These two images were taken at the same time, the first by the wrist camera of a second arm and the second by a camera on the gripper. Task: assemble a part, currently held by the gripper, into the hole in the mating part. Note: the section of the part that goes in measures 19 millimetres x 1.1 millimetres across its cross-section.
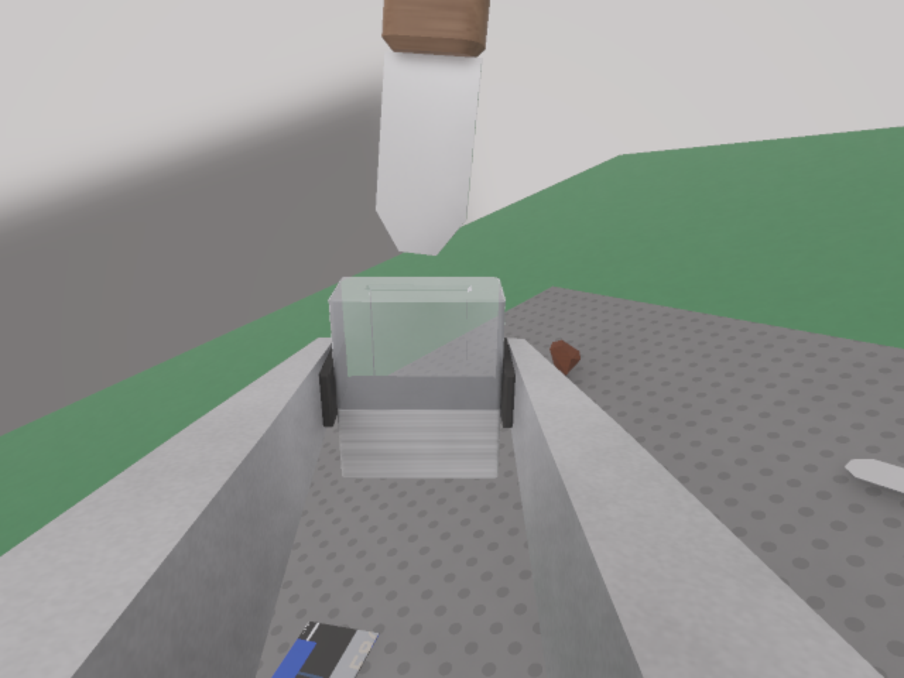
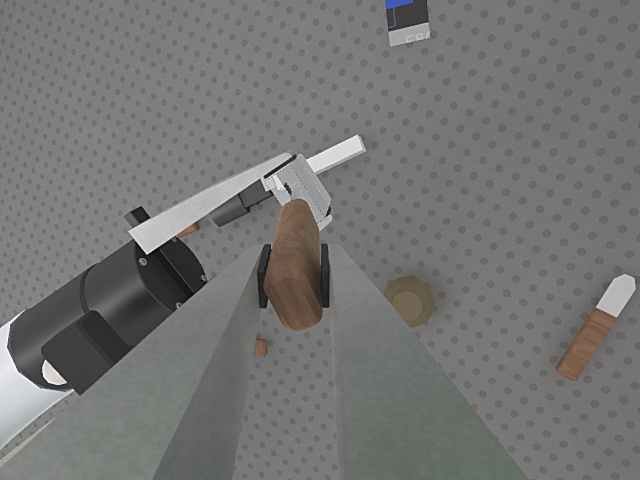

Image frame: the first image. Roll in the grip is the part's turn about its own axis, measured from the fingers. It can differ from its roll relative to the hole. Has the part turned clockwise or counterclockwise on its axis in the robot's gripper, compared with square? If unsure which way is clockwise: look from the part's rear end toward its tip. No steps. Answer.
Counterclockwise

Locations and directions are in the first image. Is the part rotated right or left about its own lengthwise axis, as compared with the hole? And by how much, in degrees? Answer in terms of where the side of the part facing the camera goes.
Left, 11°

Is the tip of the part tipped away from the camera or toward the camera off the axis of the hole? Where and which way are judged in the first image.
Toward

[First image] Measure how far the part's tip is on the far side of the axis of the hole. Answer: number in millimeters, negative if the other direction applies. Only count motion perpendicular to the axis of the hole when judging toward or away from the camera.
+6

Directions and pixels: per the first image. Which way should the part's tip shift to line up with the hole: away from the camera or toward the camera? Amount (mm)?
Toward, 6 mm

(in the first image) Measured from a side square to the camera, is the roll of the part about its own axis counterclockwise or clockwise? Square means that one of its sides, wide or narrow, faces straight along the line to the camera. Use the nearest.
Clockwise

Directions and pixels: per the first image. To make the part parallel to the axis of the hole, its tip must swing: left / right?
Right

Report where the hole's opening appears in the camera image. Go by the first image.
(418, 287)

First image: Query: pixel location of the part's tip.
(417, 253)

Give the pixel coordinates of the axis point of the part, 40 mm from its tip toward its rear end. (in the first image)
(434, 44)

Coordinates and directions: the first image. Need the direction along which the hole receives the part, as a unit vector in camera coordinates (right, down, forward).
[0.00, 0.93, 0.38]

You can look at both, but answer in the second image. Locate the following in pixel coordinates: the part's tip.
(302, 196)

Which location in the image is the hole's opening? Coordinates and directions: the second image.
(295, 200)

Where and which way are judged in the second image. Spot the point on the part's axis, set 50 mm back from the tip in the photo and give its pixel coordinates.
(299, 229)

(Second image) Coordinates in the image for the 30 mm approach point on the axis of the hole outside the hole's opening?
(284, 216)

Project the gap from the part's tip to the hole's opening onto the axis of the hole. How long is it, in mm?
6 mm

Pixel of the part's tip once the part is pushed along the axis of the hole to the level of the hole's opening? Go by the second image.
(304, 193)

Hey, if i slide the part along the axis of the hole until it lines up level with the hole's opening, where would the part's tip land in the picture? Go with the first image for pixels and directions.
(418, 279)

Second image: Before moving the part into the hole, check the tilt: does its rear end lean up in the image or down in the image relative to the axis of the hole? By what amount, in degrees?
Down, 1°

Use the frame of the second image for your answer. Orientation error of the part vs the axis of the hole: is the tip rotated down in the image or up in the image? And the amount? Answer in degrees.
Up, 1°

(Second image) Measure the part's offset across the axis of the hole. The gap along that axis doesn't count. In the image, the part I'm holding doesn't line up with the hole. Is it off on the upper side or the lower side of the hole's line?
upper

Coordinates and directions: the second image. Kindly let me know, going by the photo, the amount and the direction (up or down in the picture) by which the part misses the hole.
Up, 4 mm

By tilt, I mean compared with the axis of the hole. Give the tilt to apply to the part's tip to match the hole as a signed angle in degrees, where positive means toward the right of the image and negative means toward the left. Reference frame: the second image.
+7°

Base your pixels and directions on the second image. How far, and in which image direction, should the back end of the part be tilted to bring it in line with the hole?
7° to the left
